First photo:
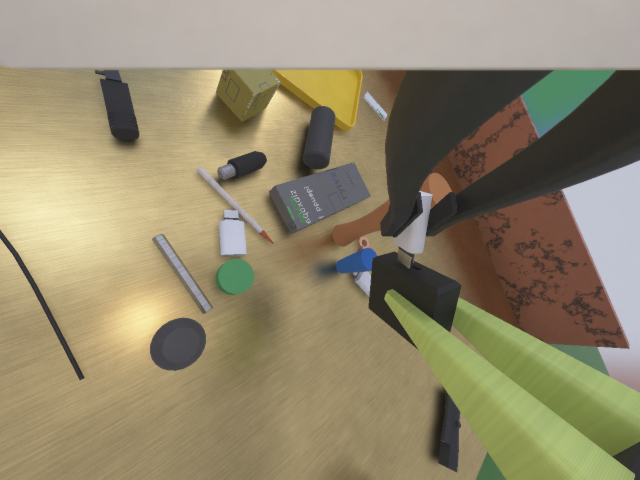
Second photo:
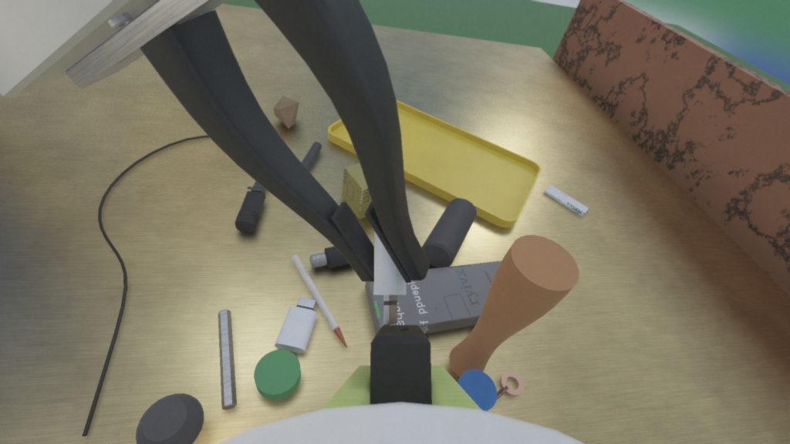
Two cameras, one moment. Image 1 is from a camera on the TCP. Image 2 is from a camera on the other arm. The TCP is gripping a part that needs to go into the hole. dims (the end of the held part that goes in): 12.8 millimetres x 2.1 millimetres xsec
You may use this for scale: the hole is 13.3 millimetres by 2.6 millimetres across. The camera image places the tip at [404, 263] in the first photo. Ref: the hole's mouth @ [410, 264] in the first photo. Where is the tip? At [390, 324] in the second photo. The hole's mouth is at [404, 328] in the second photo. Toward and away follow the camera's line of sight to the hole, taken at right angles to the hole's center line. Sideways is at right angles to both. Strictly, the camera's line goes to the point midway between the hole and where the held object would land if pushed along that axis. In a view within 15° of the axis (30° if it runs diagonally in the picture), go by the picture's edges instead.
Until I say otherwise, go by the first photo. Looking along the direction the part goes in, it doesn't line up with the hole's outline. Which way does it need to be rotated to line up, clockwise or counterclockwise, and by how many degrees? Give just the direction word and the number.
counterclockwise 15

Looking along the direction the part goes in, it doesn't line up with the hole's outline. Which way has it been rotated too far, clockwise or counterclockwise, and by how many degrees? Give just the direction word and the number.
clockwise 15

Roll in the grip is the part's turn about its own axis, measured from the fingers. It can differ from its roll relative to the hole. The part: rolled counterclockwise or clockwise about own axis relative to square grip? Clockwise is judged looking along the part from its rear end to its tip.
Counterclockwise

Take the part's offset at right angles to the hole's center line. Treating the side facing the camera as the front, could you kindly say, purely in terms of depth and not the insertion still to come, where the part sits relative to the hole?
In front of it

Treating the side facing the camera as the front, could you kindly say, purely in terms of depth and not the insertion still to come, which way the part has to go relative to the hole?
Toward the back
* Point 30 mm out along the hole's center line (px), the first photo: [417, 214]
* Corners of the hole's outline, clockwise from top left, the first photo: [399, 260], [403, 259], [421, 268], [418, 269]
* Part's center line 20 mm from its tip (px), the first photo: [409, 230]
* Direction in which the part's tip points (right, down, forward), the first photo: [0.00, 0.93, 0.36]
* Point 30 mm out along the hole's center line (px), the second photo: [403, 251]
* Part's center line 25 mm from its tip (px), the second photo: [390, 259]
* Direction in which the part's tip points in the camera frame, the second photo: [0.00, 0.98, -0.21]
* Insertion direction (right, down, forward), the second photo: [0.00, 0.98, -0.21]
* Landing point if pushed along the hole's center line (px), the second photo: [390, 328]
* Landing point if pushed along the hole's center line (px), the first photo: [404, 266]
